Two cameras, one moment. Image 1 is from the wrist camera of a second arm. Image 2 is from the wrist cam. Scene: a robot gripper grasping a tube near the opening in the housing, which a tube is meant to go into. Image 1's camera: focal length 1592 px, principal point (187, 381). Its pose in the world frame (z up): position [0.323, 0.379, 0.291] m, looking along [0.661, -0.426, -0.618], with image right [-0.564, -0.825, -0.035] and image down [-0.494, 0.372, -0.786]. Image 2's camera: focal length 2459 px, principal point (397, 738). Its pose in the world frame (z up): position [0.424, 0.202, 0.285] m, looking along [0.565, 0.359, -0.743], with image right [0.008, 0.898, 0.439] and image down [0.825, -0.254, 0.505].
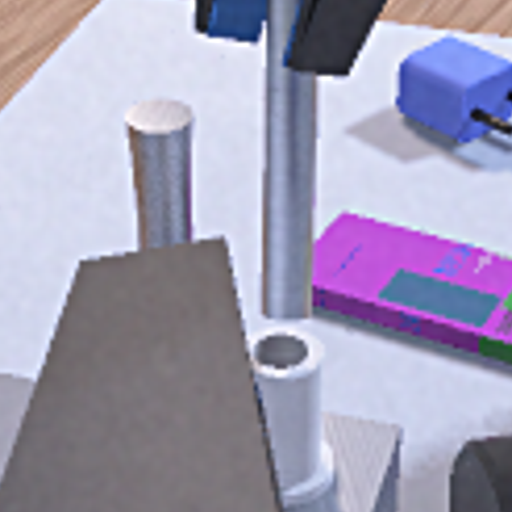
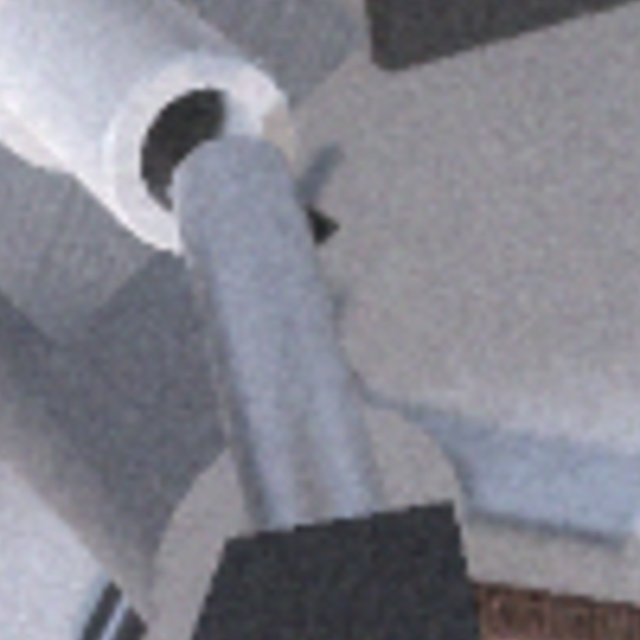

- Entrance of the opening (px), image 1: (280, 351)
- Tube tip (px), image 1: (286, 314)
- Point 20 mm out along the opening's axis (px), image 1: (280, 243)
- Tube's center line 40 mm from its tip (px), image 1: (292, 49)
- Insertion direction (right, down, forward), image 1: [0.04, 0.79, 0.62]
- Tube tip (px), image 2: (233, 187)
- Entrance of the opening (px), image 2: (203, 154)
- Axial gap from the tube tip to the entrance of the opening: 0.0070 m
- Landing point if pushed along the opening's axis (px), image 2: (191, 151)
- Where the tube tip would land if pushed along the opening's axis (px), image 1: (286, 350)

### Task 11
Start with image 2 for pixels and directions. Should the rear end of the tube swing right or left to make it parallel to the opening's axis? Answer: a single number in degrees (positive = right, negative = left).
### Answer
13.4

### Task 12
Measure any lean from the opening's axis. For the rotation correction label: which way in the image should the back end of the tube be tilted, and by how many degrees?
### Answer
Right, 13.4°

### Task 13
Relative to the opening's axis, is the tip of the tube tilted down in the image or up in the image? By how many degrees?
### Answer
Up, 16.0 degrees

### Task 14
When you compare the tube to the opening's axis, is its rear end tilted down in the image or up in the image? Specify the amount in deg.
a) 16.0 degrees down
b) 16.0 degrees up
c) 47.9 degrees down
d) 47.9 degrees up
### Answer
a

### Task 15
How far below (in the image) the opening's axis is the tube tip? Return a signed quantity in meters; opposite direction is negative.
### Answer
-0.0004

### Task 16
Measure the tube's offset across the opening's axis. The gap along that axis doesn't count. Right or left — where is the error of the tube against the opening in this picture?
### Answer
Left

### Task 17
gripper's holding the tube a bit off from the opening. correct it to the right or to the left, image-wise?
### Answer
to the right

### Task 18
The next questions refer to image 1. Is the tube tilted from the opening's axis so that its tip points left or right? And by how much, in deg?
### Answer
Left, 1.3 degrees

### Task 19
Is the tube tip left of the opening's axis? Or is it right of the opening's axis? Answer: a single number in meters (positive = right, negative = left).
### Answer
0.0009
